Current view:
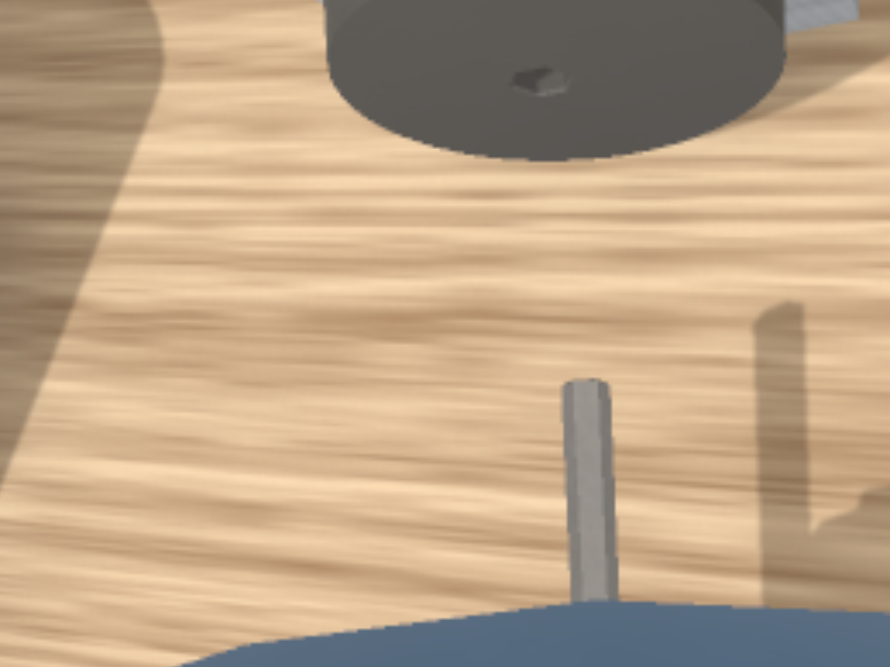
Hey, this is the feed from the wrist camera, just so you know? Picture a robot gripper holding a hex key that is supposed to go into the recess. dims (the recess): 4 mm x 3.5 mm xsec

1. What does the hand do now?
Turn the hex key 20° counterclockwise, as seen from its tail end. Shift the hex key 2.0 mm left. Then guide it straight in.
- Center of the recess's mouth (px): (541, 82)
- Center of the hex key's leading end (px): (585, 383)
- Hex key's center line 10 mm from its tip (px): (592, 535)
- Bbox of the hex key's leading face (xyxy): [562, 378, 608, 388]
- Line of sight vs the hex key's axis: 78°
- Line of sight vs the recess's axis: 67°
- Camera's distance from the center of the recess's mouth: 9.9 cm
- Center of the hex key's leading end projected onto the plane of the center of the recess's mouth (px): (572, 82)
